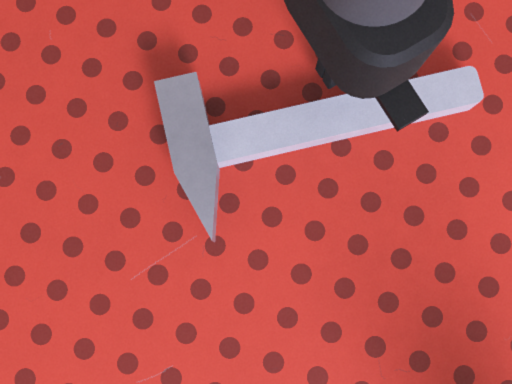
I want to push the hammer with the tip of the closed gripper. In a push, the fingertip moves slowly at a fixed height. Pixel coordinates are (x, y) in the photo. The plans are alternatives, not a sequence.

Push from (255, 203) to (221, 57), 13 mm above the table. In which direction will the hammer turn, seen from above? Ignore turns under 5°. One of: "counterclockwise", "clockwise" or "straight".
counterclockwise

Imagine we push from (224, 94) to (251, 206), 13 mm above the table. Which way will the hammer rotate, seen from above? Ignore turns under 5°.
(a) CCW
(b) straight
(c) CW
c

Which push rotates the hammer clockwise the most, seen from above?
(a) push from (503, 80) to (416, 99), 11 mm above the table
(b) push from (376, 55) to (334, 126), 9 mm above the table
(b)
